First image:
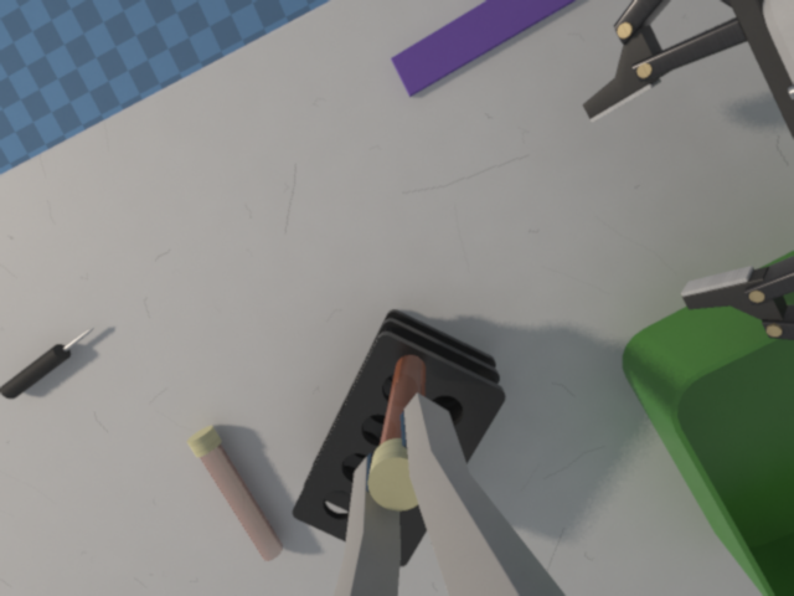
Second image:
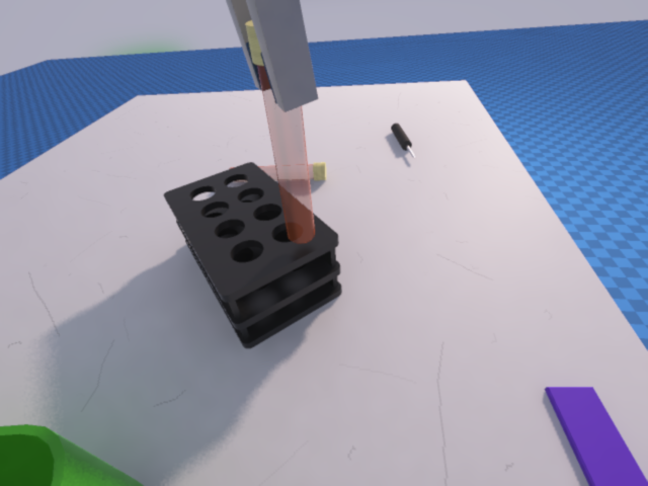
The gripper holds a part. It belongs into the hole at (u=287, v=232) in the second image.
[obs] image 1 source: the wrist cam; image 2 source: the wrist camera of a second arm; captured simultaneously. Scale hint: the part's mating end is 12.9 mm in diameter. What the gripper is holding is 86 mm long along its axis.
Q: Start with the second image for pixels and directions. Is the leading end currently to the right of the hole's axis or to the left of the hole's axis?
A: Right
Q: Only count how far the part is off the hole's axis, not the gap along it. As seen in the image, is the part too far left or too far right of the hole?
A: Too far right
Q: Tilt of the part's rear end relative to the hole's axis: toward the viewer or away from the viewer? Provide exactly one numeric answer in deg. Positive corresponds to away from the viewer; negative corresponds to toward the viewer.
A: -1.9
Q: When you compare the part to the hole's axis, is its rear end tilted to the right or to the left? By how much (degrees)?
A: Right, 0.8°
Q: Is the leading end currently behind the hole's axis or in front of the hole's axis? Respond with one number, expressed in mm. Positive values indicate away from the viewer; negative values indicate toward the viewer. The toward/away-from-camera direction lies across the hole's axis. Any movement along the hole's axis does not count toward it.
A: -12.5
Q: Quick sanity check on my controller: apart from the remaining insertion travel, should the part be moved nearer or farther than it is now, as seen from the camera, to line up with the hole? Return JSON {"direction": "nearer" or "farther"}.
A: {"direction": "farther"}
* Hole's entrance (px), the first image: [400, 390]
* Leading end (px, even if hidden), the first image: [410, 368]
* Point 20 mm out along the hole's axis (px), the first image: [396, 410]
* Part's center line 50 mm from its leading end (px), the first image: [404, 421]
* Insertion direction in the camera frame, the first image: [0.08, -0.24, 0.97]
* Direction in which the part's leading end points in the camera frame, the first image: [0.07, -0.21, 0.98]
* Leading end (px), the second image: [301, 235]
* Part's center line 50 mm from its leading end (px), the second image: [287, 135]
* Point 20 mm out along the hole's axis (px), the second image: [280, 199]
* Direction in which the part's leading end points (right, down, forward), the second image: [0.06, 0.73, 0.68]
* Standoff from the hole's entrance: 6.4 mm
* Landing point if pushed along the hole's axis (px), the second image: [303, 245]
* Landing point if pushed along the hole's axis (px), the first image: [411, 363]
